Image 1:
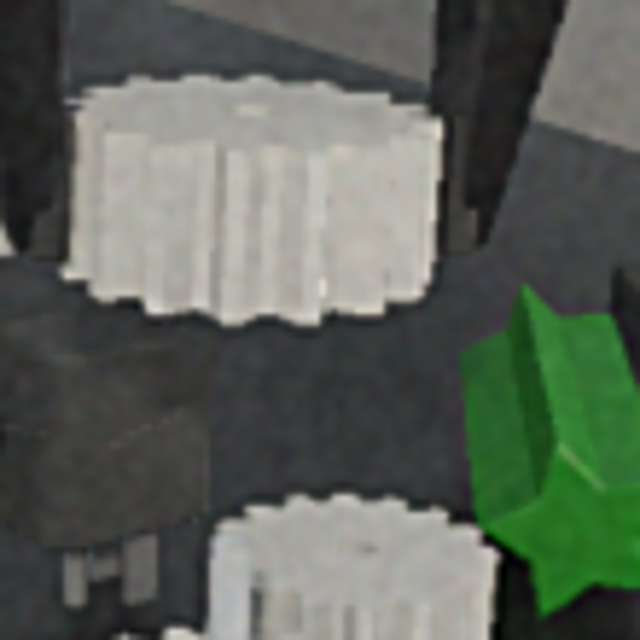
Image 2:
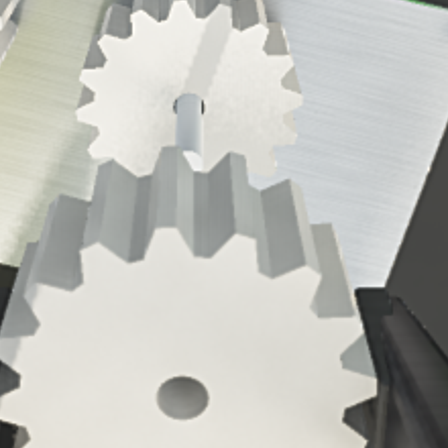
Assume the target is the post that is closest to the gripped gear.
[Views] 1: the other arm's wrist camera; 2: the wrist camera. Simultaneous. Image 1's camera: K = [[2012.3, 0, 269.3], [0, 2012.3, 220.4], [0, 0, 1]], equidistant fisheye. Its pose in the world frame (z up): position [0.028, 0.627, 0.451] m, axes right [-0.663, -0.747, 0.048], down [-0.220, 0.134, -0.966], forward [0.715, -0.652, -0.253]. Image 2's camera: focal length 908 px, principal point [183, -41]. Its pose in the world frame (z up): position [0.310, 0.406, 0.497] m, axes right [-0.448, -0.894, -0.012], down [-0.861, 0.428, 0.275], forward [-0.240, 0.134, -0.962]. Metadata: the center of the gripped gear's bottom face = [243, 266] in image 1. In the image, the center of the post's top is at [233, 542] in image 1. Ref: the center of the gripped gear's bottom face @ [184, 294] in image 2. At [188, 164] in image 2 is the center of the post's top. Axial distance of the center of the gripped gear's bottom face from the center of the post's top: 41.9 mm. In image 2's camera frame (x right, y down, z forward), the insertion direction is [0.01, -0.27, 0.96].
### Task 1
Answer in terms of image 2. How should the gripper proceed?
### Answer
It's lined up and straight, so slide it straight on.
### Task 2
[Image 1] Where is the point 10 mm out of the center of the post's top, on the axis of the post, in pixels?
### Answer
[236, 478]
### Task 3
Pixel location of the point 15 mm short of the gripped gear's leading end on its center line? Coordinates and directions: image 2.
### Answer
[183, 361]
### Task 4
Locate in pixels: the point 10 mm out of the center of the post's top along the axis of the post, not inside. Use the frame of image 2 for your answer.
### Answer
[187, 190]
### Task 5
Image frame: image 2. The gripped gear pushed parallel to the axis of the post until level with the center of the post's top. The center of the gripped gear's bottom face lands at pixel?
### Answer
[186, 164]
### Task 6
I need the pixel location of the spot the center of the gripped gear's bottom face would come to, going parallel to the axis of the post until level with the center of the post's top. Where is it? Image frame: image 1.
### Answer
[231, 542]
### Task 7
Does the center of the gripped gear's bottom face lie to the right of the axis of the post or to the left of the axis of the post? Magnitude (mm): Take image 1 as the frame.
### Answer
0 mm
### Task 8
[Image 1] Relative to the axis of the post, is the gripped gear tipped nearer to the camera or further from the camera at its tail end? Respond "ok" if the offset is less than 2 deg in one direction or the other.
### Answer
ok
